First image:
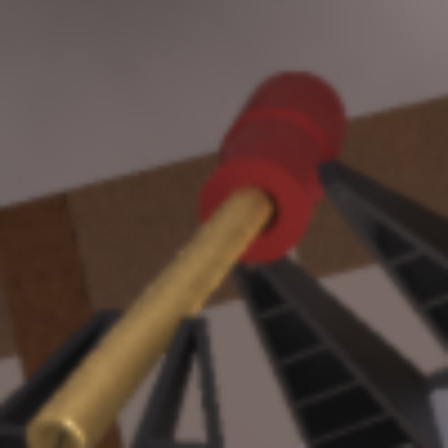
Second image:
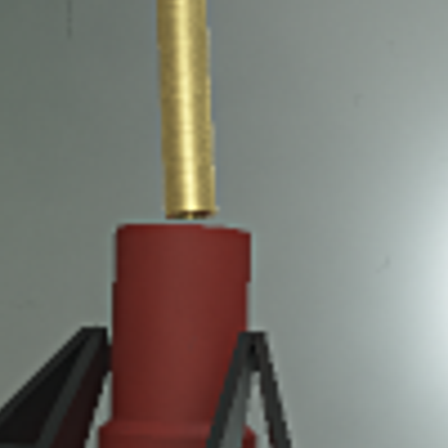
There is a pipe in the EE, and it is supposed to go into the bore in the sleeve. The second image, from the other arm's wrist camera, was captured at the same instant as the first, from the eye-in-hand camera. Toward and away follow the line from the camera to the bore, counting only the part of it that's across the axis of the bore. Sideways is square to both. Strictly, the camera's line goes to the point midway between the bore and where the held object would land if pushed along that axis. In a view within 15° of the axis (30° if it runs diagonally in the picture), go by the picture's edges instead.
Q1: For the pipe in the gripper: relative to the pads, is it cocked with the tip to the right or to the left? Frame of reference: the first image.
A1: Right
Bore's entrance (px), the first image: [252, 211]

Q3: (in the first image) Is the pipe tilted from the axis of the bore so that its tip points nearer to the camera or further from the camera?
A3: Nearer

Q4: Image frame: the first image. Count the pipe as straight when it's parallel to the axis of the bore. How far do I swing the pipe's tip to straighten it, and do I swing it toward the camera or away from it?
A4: 3°, away from the camera
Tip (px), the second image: [190, 215]
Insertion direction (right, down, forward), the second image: [-0.02, 0.99, -0.12]
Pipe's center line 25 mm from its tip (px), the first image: [201, 263]
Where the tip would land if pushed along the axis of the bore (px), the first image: [251, 201]
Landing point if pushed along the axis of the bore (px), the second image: [190, 232]
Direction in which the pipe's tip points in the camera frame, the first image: [0.16, -0.34, 0.93]

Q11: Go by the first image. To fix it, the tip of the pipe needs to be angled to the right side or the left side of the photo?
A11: It needs to be angled to the left side.
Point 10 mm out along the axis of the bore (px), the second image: [186, 158]
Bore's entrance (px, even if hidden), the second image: [183, 231]
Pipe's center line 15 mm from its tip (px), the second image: [185, 109]

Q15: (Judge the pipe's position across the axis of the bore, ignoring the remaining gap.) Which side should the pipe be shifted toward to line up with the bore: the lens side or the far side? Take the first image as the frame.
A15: the far side

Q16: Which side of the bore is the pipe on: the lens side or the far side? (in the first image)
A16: the lens side
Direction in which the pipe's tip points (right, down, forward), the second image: [0.08, 0.98, -0.17]
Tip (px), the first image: [249, 206]
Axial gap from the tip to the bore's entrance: 2.3 mm
